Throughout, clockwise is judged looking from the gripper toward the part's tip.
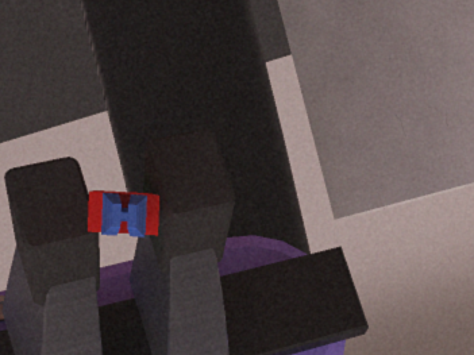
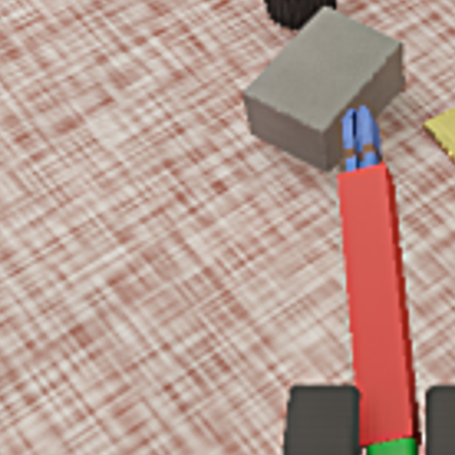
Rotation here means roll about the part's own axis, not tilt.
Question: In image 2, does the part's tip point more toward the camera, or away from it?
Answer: Away
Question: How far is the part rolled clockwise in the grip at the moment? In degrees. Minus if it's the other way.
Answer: -16.7
